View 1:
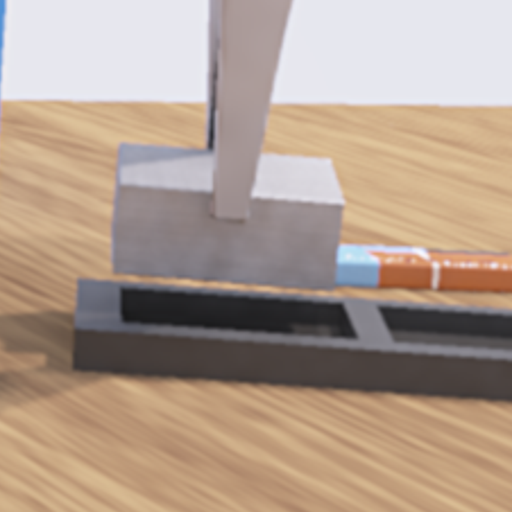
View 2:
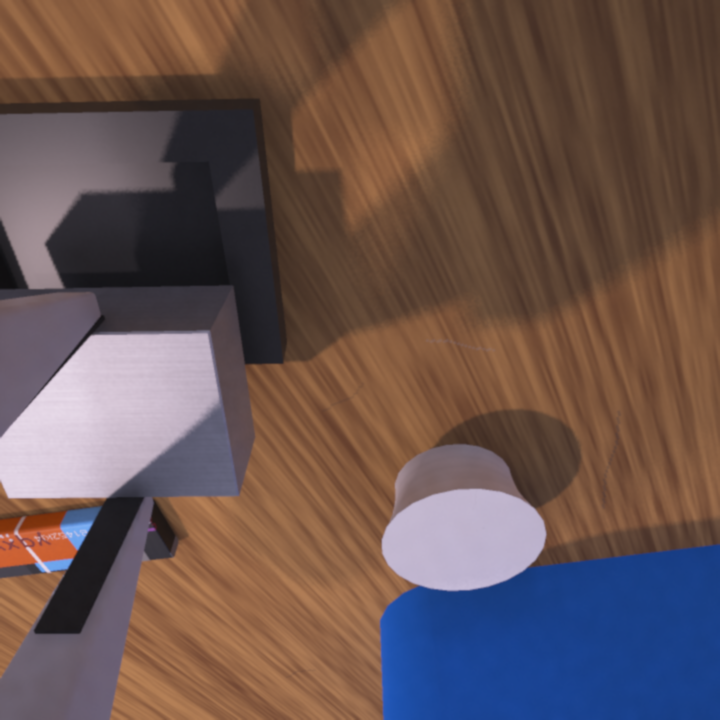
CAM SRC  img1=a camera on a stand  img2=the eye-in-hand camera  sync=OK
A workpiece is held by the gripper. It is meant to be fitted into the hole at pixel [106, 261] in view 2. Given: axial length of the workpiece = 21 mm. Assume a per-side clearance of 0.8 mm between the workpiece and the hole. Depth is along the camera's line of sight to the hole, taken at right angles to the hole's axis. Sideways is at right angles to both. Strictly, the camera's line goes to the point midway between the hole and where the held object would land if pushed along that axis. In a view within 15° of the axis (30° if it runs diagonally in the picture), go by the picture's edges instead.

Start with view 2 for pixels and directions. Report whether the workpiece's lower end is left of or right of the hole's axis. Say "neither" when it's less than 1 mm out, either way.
right
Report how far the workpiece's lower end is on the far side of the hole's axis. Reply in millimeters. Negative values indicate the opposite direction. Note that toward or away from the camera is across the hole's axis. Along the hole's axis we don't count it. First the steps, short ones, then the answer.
View 2: leading end at x=136, y=367, hole at x=106, y=261
View 1: leading end at x=219, y=259, hole at x=235, y=312
Let g be the gap along the axis, d the offset away from view 2's camera, and s the offset to the right in view 2
s ≈ 16.5 mm
In view 2 it looks 15.3 mm out along the axis: 0.57 g + 0.82 d - 0.09 s = 15.3
In view 1 it looks 11.6 mm out along the axis: 0.98 g + 0.16 d + 0.11 s = 11.6
Solving: g = 7.5 mm, d = 15.3 mm
=> 15.3
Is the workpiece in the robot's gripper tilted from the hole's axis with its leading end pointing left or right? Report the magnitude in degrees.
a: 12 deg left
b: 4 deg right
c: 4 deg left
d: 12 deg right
b
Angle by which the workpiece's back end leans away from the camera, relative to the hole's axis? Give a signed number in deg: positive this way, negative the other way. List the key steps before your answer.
Leading end at x=136, y=367
20 mm back along its center line: x=100, y=421
If it were straight, that would be at x=104, y=429
The difference has a component of 4.9 px closer to the camera
At about 3.71 px/mm, that's 4.9 / 3.71 = 1.3 mm
Its back end leans asin(1.3 / 20) = 4° that way, so its leading end points farther from the camera
=> -4
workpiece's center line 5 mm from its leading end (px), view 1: x=221, y=237
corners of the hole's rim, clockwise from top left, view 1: x=119, y=286, x=343, y=302, x=359, y=339, x=120, y=322
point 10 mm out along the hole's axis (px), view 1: x=239, y=267
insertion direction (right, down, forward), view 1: [-0.07, 0.98, 0.16]
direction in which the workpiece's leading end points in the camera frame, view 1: [-0.08, 0.96, 0.26]
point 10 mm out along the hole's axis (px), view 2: x=88, y=284
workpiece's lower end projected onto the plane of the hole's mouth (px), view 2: x=146, y=348
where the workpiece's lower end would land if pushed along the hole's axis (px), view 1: x=216, y=291
